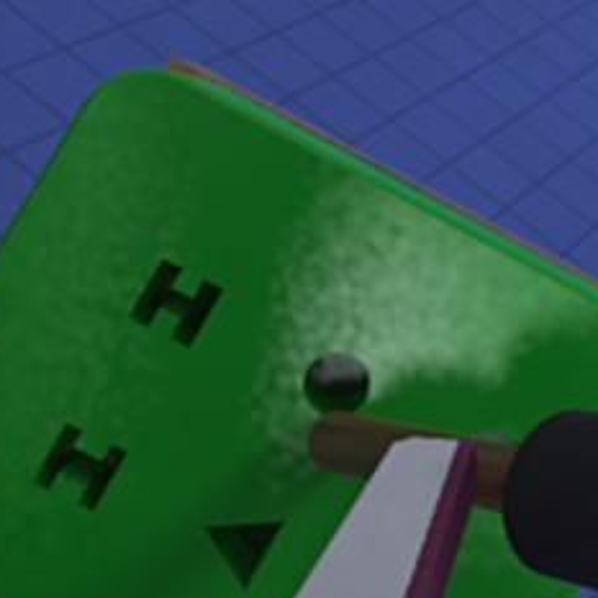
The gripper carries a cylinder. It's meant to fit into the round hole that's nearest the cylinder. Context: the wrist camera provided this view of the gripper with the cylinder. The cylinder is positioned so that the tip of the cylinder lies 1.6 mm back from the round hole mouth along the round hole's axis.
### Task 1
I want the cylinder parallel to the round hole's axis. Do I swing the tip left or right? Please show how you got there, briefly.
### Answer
Tip at (334, 441)
30 mm back along its center line: (552, 489)
If it were straight, that would be at (313, 520)
The difference has a component of 239.7 px right
At about 14.23 px/mm, that's 239.7 / 14.23 = 16.8 mm
Its tail end leans asin(16.8 / 30) = 34° that way, so its tip points left
Answer: Right
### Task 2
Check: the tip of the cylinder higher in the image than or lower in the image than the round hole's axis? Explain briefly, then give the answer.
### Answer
Tip at (334, 441), round hole at (336, 384)
Gap along the axis ≈ 1.6 mm
Pushed straight in, it lands at (334, 437)
Its miss has a component of 53.3 px down in the image
Scale that way ≈ 11.38 px/mm
Offset = 53.3 / 11.38 = 4.7 mm
Answer: Lower
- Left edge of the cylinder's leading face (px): (307, 445)
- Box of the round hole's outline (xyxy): [302, 351, 370, 417]
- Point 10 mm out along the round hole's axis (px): (331, 402)
